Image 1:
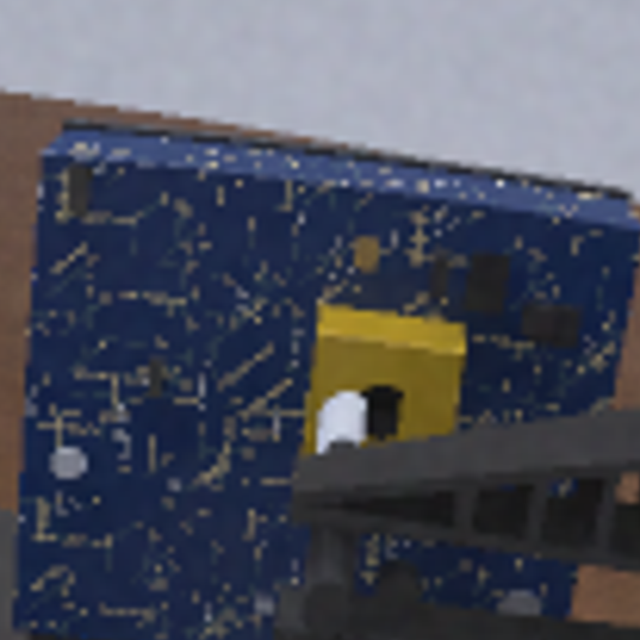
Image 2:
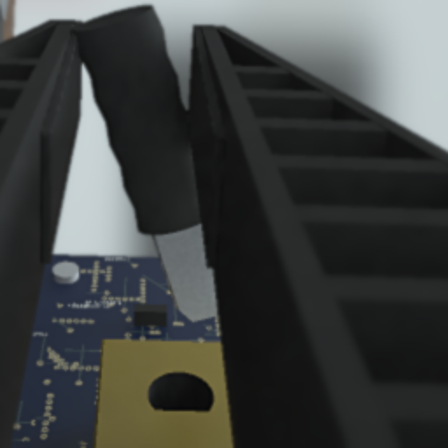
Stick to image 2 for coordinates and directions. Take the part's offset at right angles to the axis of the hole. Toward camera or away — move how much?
5.7 mm toward the camera.

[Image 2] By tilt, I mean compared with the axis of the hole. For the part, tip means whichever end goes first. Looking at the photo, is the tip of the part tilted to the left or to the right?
To the right.

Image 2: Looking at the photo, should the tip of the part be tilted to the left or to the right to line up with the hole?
To the left.

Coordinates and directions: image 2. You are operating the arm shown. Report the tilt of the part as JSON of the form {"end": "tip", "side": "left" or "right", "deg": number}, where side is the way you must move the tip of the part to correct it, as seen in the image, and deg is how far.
{"end": "tip", "side": "left", "deg": 19}

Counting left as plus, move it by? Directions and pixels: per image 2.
2.8 mm

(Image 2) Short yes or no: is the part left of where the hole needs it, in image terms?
No
